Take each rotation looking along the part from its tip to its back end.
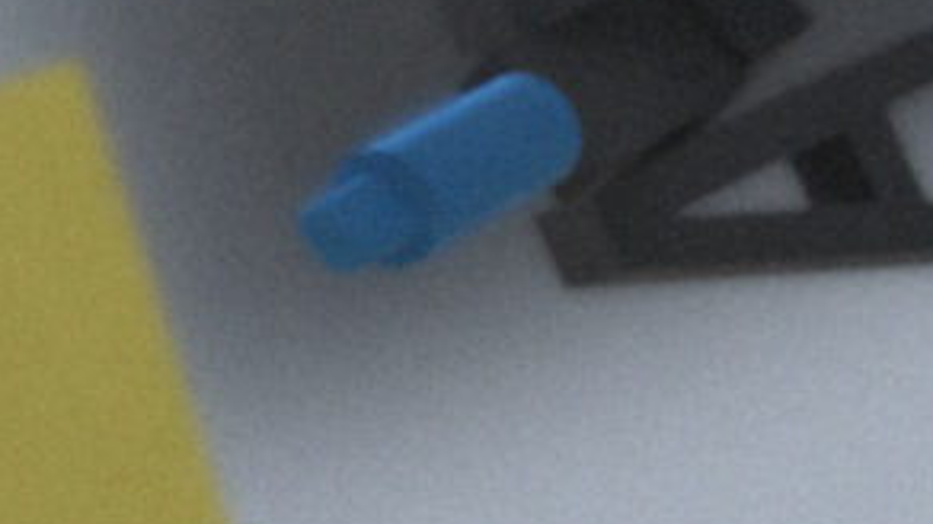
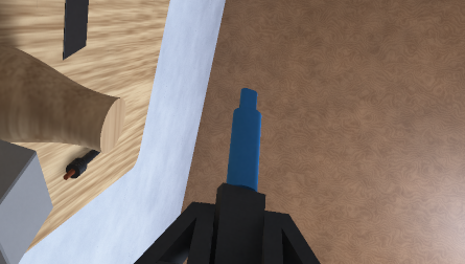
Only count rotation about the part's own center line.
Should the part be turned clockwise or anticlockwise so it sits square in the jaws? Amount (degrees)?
Clockwise, 21°
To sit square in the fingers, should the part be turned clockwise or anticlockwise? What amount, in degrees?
Clockwise, 21°
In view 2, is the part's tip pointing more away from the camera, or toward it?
Away
